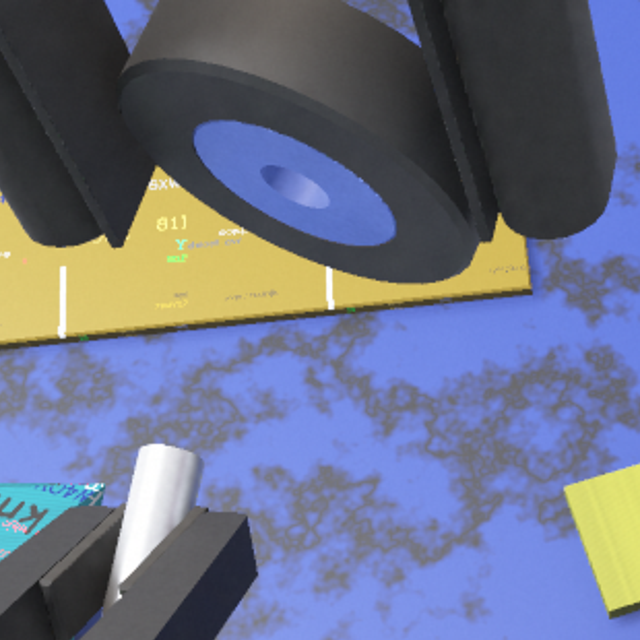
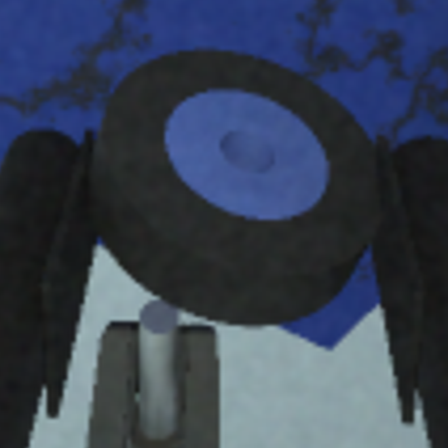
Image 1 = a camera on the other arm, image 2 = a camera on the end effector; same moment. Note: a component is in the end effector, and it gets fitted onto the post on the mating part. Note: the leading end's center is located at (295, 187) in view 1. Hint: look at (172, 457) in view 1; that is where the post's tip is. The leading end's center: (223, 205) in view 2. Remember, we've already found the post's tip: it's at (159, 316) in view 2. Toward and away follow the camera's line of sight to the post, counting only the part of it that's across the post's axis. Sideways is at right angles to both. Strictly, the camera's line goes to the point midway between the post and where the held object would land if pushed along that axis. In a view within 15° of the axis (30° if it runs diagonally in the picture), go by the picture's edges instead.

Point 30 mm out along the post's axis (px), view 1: (230, 196)
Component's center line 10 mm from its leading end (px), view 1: (333, 106)
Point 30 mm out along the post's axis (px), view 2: (162, 180)
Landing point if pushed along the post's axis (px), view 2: (214, 337)
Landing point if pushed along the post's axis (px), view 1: (240, 447)
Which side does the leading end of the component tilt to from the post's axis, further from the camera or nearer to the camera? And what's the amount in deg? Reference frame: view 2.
1° further
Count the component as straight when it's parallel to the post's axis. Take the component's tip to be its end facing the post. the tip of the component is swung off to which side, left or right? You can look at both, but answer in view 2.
left
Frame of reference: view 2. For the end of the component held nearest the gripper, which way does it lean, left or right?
right
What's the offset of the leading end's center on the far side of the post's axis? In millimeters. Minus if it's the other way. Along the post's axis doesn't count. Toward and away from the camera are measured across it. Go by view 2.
-3.4
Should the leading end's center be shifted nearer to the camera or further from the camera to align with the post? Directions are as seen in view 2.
Further
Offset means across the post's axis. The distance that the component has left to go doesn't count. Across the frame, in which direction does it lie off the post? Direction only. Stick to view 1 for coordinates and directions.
right
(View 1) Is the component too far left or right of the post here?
right
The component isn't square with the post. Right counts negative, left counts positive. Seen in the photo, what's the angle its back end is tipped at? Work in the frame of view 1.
-12°
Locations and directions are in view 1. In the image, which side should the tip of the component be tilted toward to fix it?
Right
